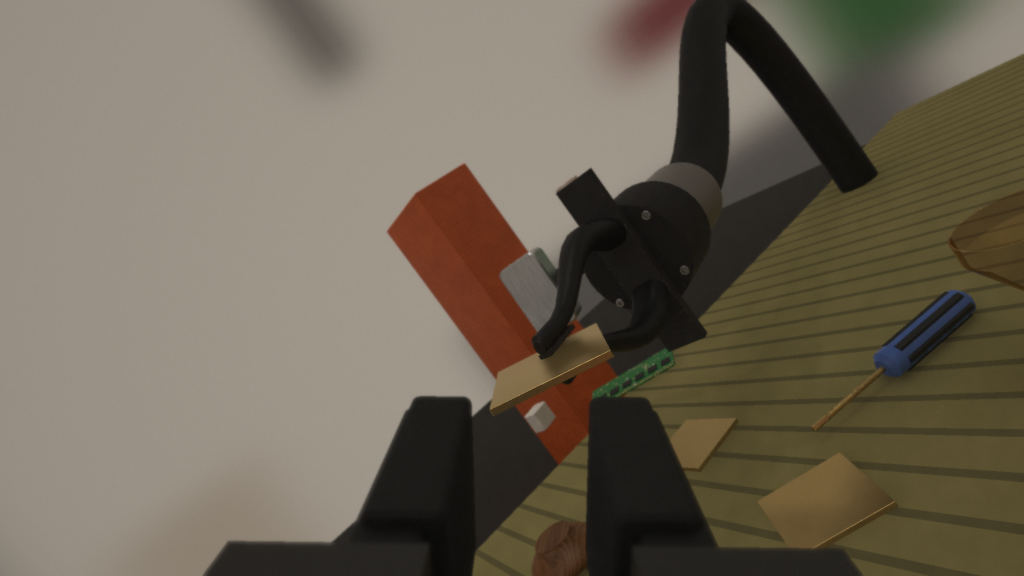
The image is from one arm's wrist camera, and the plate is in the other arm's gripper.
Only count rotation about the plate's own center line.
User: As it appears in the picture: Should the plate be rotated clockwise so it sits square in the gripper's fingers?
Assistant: no

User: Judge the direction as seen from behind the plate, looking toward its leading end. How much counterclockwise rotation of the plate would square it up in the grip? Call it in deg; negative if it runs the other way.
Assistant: -8

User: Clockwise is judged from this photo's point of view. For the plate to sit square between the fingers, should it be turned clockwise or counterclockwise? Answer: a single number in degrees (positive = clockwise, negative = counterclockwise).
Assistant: -8

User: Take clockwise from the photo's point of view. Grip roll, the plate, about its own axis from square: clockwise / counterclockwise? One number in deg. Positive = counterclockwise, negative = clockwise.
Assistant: -8
